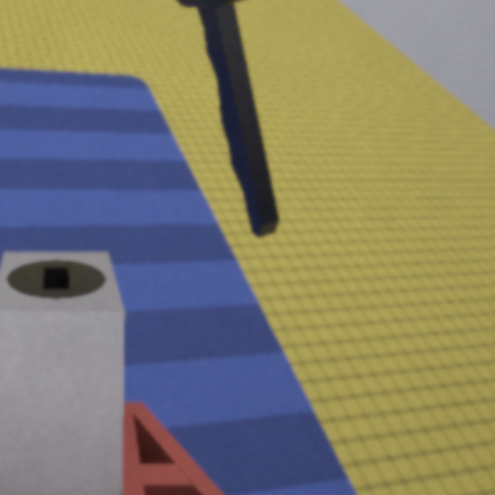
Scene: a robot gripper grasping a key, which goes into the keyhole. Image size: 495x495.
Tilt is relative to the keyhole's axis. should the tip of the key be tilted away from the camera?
no
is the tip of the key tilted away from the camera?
yes
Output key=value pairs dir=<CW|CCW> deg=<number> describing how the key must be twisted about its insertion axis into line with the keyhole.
dir=CW deg=7
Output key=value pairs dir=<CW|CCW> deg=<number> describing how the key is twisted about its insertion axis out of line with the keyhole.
dir=CCW deg=7
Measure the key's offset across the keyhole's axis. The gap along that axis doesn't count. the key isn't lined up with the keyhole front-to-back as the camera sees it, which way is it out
back, away from the camera
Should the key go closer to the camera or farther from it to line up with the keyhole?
Closer
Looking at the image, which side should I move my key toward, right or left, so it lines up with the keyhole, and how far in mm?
Left, 27.5 mm
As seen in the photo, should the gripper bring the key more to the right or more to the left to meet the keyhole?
It should bring it more to the left.
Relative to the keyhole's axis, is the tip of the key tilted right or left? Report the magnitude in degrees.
14° right
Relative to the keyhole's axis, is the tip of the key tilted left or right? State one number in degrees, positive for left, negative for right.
-14
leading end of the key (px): (263, 232)
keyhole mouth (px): (56, 277)
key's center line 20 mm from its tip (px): (234, 100)
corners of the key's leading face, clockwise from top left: (251, 232), (268, 227), (275, 232), (258, 238)
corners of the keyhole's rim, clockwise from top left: (44, 267), (68, 267), (69, 289), (42, 289)
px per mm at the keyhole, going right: 7.6
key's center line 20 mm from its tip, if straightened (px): (267, 92)
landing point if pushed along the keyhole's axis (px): (262, 256)
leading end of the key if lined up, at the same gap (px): (56, 251)
